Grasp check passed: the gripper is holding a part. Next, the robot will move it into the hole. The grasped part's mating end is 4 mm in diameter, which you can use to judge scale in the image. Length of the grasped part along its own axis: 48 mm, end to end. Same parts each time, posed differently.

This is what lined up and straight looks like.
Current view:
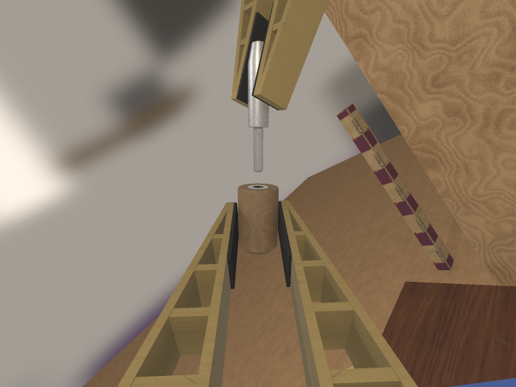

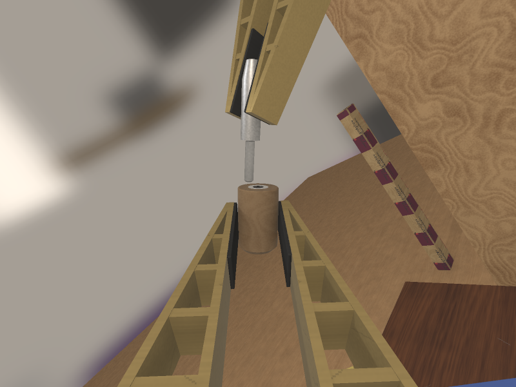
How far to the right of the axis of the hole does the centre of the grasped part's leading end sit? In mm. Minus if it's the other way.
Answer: -4

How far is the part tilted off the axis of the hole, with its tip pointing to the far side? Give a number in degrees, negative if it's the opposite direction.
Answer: +3

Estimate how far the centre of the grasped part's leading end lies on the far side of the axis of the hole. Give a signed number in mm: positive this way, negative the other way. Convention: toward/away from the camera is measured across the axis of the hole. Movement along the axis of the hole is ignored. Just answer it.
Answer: +5

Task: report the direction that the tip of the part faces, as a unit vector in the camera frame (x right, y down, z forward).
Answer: [-0.04, 0.96, 0.27]
